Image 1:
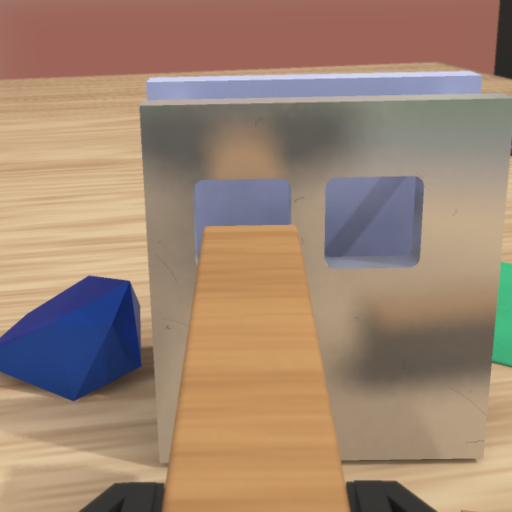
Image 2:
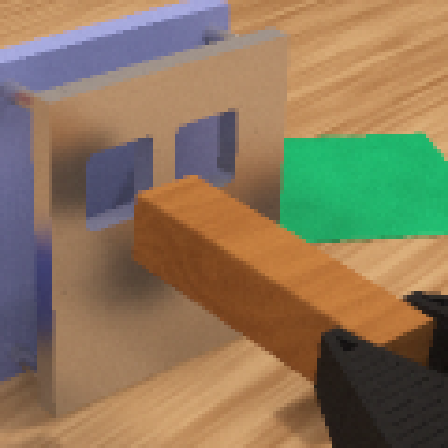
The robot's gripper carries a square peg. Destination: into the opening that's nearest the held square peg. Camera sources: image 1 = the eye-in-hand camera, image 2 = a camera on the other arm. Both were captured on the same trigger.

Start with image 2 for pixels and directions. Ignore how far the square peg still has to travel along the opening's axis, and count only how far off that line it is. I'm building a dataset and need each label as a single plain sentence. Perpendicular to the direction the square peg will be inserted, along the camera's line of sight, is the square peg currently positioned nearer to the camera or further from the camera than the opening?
It is positioned further from the camera.
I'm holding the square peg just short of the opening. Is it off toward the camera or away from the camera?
It's off away from the camera.
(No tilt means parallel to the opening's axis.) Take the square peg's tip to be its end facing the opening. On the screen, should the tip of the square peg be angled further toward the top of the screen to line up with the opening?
No
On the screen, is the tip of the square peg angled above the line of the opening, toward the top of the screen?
Yes
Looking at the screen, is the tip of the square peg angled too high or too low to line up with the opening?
Too high
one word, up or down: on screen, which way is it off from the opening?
down
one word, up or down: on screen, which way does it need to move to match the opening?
up
